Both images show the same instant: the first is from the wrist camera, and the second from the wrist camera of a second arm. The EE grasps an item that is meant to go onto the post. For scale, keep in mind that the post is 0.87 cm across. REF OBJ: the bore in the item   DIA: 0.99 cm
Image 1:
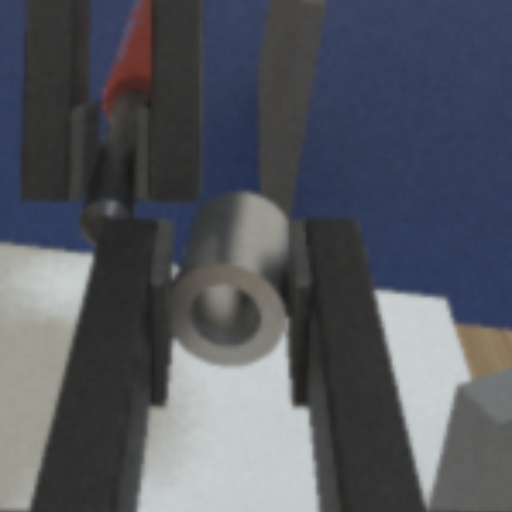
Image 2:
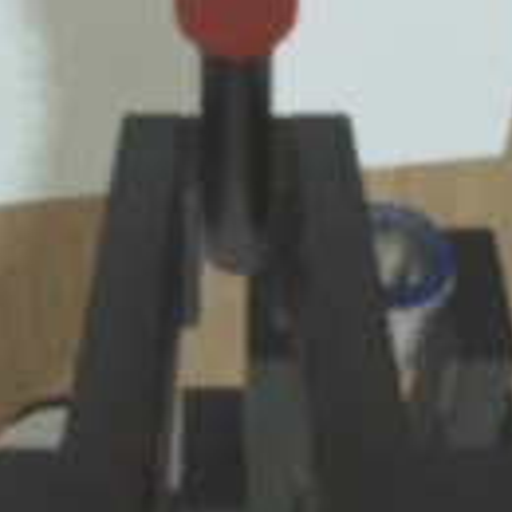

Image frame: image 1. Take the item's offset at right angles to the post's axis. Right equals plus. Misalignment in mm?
22 mm

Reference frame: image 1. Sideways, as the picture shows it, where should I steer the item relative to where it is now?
Further left

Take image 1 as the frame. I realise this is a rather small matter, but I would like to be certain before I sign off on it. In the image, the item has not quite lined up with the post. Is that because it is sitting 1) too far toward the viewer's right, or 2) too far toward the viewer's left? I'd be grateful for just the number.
1

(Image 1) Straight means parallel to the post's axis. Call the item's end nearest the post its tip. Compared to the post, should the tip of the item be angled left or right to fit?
Left.

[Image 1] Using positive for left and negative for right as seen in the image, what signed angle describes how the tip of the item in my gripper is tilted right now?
-6.7°
